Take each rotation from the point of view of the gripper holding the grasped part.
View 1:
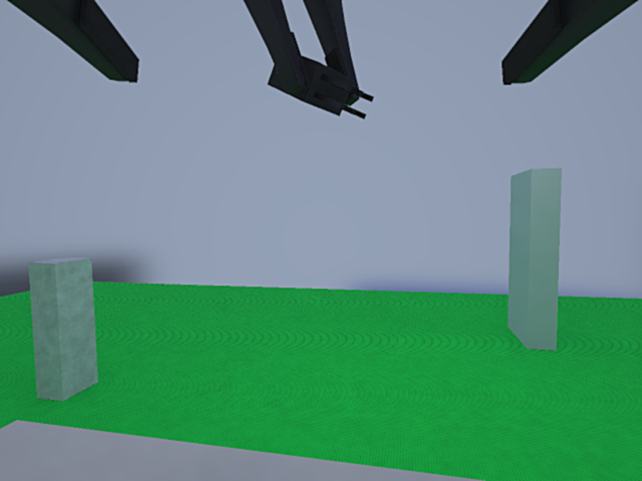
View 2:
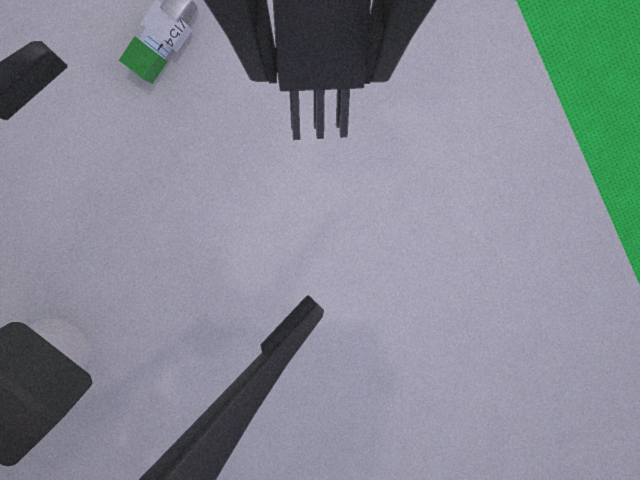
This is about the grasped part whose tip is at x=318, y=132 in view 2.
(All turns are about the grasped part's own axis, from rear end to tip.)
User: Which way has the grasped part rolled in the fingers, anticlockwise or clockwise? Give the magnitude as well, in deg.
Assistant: Anticlockwise, 7°
